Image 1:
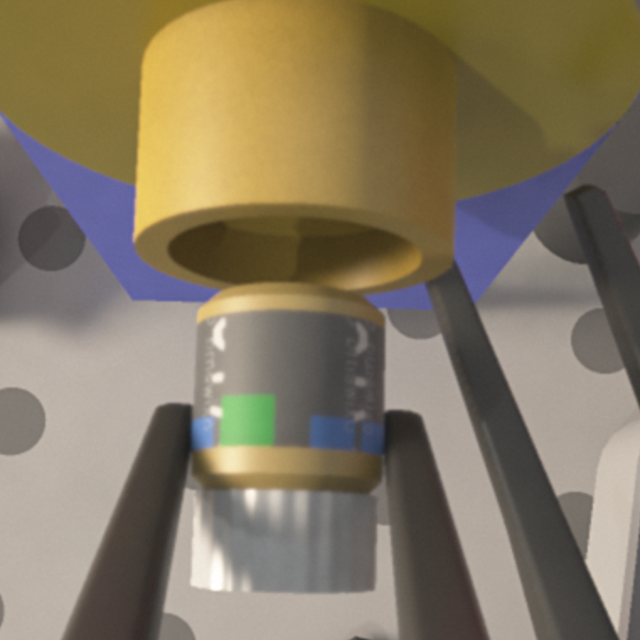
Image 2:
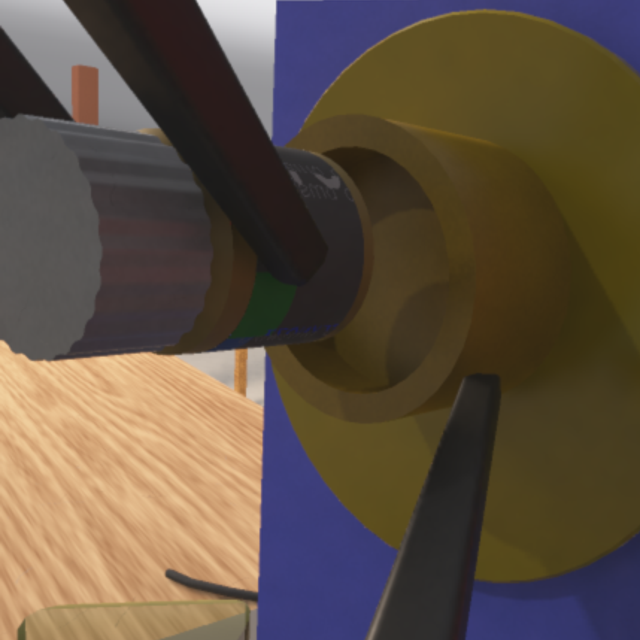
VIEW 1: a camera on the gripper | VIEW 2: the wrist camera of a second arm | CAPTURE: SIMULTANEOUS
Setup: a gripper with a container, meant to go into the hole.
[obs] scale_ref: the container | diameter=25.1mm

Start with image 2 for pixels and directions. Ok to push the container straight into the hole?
Yes. It's lined up and straight, so slide it straight in.
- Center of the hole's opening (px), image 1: (294, 258)
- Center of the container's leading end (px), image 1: (292, 303)
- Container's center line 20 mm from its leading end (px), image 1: (287, 452)
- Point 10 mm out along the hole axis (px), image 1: (292, 329)
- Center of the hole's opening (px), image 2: (350, 272)
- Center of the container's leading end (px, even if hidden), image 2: (313, 248)
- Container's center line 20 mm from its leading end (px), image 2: (183, 244)
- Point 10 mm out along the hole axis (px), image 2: (297, 273)
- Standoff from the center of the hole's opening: 7.3 mm
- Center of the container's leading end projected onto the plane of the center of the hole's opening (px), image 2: (351, 249)
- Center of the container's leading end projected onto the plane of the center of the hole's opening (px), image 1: (294, 251)
